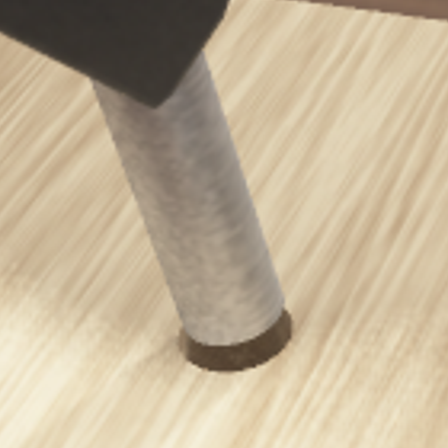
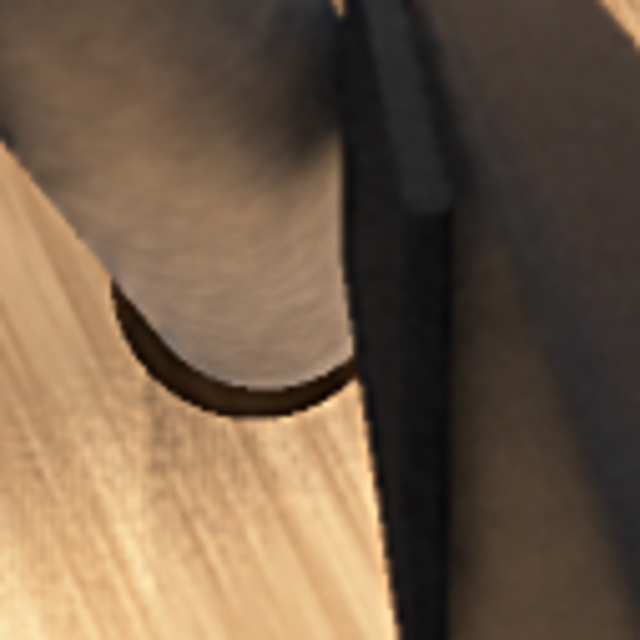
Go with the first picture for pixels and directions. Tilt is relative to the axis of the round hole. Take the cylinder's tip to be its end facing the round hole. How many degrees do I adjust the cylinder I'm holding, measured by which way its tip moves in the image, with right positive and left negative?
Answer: -5°
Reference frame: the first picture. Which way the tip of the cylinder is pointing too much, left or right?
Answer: It points too much to the right.
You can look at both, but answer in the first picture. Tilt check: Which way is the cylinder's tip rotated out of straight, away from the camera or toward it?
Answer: The tip is rotated 2° toward the camera.
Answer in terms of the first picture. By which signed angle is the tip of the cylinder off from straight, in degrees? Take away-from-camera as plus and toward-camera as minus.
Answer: -2°
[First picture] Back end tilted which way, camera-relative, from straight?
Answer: Away from the camera.
